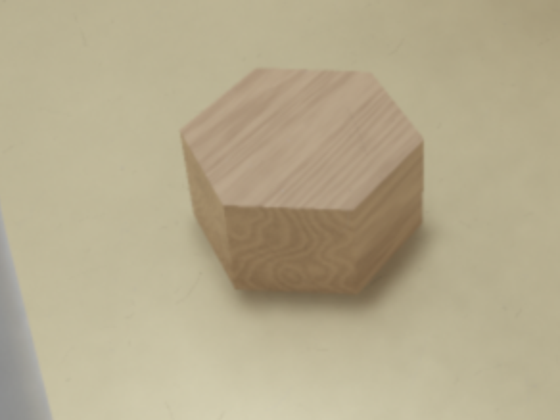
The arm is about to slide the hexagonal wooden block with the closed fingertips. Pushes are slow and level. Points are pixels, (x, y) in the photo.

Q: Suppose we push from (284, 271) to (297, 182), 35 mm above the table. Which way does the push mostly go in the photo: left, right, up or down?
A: up

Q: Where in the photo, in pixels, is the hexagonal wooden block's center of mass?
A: (304, 177)

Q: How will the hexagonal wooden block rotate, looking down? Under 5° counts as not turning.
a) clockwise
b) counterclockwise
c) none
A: c
